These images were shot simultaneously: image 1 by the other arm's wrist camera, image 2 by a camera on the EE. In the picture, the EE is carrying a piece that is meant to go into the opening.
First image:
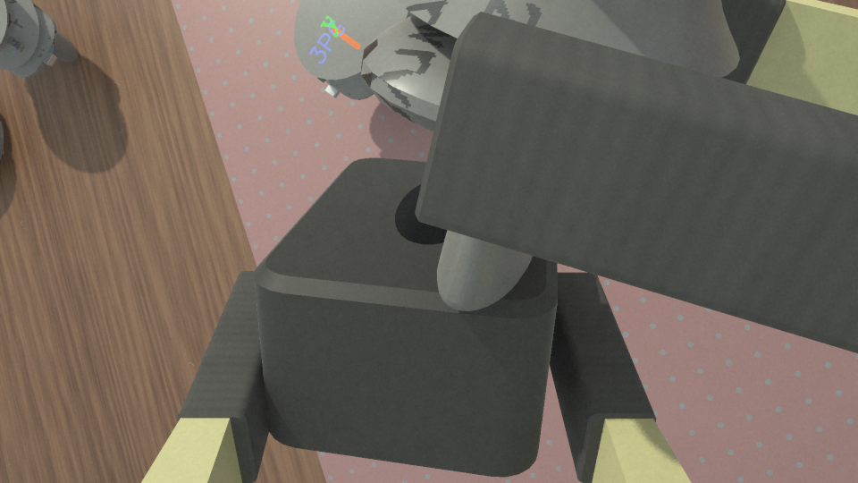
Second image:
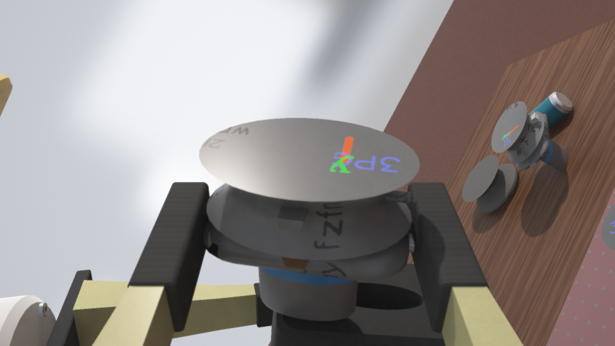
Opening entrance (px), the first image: [438, 207]
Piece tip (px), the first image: [487, 258]
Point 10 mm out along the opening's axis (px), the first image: [440, 157]
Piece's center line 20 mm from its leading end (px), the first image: [524, 143]
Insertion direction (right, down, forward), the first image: [-0.03, 0.91, 0.42]
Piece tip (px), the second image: [307, 304]
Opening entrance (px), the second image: [376, 295]
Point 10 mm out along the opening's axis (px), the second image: [380, 271]
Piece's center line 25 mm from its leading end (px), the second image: [307, 246]
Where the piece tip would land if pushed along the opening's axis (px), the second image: [306, 311]
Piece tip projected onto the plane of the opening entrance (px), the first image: [486, 273]
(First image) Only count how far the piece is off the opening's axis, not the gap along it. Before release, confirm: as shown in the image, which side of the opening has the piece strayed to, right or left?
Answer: Right
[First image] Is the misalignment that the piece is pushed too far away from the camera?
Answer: No
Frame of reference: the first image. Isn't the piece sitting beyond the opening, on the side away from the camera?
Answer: No
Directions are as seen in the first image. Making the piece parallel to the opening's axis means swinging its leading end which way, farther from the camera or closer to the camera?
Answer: Closer
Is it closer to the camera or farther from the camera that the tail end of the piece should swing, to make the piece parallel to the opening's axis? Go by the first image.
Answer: Farther
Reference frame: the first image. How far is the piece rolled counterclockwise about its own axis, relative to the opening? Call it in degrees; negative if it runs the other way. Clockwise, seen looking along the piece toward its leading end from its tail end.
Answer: -13
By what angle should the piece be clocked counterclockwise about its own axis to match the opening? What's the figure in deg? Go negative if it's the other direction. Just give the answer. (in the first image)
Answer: 13
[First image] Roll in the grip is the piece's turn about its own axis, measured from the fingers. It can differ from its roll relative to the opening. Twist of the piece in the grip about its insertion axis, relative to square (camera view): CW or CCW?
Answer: CW
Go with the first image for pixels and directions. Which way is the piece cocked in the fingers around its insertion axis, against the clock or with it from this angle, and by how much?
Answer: With the clock, 11°
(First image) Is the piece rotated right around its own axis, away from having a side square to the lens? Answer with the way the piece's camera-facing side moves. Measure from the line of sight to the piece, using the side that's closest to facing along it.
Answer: No
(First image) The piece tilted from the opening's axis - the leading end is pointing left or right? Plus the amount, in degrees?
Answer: 11° left
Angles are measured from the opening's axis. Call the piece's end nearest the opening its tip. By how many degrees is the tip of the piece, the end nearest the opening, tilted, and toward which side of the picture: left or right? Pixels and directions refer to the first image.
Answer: 11° to the left
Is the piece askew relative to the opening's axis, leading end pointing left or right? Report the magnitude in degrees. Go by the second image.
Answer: 4° right
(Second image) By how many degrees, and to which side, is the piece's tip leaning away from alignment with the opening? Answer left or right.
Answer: 4 degrees, right
